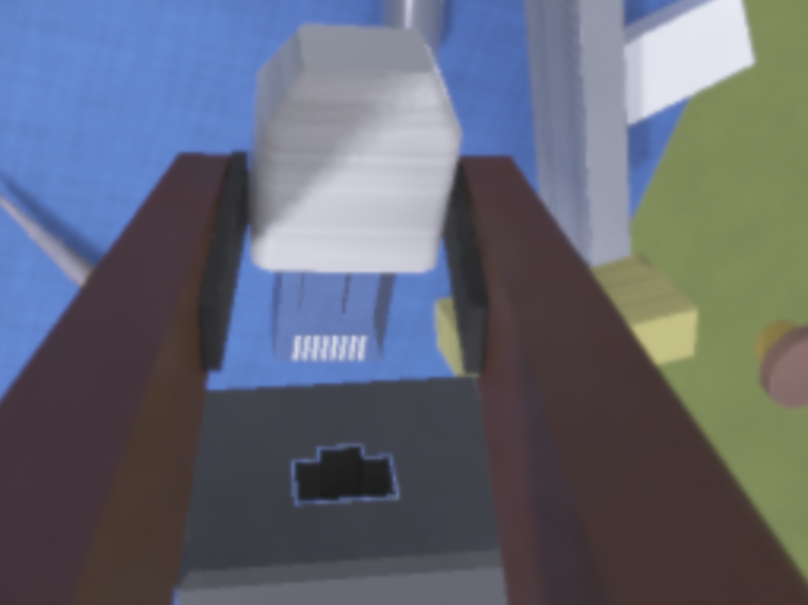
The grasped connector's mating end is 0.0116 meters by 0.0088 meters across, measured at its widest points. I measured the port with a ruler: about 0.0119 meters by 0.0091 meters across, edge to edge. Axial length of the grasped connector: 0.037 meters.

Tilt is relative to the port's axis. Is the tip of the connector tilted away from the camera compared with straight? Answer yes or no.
yes
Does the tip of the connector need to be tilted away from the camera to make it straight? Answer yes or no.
no
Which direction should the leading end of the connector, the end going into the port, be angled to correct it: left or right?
right
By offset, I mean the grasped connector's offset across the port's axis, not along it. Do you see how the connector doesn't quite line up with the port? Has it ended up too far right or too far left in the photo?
It's ended up too far left.
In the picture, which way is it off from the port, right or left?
left
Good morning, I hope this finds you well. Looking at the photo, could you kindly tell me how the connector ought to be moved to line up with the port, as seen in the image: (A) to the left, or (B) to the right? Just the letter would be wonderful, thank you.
B
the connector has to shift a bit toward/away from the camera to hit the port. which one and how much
away, 3.5 mm
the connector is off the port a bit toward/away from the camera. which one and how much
toward, 3.5 mm
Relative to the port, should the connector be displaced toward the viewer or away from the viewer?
Away from the viewer
